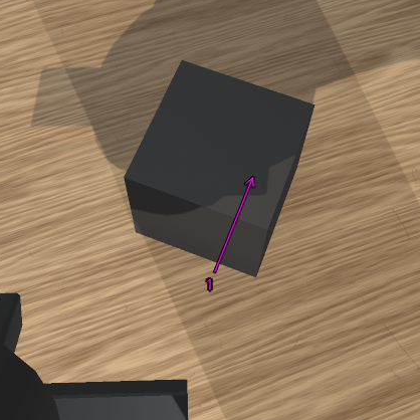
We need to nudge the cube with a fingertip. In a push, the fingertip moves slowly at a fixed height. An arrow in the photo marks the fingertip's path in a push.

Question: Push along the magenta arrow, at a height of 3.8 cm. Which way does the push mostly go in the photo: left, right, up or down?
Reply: up

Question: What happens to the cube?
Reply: It slides, and turns counterclockwise by about 30° (seen from above).
